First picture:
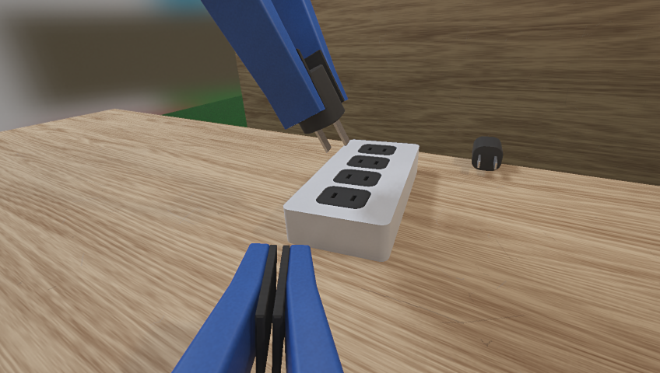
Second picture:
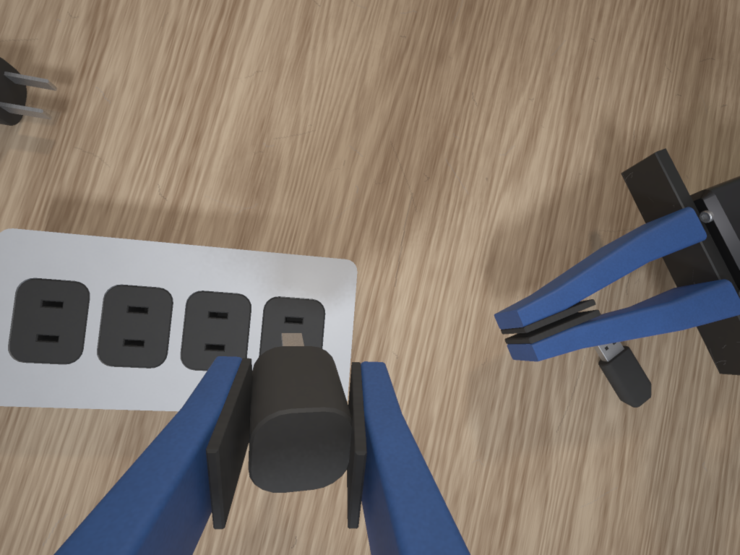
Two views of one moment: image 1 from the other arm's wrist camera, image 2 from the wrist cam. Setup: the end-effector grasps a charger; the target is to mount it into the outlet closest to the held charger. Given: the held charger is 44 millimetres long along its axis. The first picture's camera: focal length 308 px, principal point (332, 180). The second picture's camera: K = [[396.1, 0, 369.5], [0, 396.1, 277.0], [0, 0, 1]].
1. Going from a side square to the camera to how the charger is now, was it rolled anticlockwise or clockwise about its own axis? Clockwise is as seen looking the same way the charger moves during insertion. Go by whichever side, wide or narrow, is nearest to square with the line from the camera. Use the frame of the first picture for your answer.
clockwise

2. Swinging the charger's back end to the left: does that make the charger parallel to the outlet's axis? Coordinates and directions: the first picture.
no

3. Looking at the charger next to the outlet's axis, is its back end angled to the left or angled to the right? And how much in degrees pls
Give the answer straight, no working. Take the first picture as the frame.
25° left

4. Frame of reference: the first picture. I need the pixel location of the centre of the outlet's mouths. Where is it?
(343, 196)

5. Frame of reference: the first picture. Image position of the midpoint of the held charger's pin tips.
(338, 147)

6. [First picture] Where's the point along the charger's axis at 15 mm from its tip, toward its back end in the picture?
(326, 124)

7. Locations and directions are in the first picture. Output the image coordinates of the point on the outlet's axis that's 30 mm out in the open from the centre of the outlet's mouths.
(342, 151)

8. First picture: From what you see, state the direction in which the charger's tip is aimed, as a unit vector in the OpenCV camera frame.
[0.46, 0.81, 0.37]

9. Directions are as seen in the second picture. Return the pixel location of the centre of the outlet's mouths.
(292, 335)

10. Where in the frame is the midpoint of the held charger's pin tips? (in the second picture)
(289, 351)

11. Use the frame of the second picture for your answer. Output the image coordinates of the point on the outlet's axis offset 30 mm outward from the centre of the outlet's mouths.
(290, 343)

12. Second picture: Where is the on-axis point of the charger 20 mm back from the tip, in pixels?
(294, 388)

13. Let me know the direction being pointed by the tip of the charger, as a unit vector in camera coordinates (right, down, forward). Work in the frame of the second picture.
[-0.25, -0.35, 0.90]

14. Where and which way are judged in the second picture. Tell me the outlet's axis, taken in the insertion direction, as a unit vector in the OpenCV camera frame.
[-0.16, 0.06, 0.98]

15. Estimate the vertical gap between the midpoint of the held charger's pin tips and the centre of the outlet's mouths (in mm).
32

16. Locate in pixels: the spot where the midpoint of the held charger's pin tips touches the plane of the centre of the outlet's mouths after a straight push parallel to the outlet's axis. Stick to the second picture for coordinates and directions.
(292, 341)

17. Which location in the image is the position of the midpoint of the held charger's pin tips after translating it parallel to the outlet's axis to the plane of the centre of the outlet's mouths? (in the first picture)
(340, 196)
